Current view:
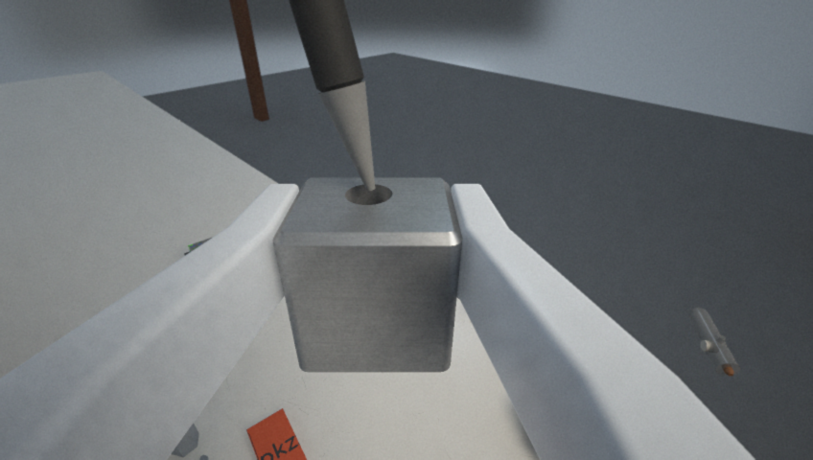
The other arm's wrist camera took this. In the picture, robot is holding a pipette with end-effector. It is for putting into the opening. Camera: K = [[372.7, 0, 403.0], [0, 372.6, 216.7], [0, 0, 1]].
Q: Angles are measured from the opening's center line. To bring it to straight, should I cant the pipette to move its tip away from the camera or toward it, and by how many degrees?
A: Tip away from the camera, 8°
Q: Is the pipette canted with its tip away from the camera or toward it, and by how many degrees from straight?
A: Tip toward the camera, 8°
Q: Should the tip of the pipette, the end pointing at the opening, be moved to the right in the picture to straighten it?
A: No
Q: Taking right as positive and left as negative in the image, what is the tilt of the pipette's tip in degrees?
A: 13°
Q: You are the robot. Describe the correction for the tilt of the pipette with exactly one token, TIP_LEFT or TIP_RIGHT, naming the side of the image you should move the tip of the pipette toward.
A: TIP_LEFT
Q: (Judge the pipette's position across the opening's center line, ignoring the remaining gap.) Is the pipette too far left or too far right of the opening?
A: right
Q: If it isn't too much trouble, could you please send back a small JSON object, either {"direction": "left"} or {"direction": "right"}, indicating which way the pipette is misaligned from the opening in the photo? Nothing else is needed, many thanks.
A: {"direction": "right"}
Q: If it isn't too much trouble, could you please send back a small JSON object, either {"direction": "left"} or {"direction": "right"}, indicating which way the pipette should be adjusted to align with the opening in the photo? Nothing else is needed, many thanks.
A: {"direction": "left"}
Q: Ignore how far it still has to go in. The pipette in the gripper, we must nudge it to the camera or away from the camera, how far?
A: To the camera, 1.9 mm.
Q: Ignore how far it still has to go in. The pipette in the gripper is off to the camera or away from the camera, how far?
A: Away from the camera, 1.9 mm.
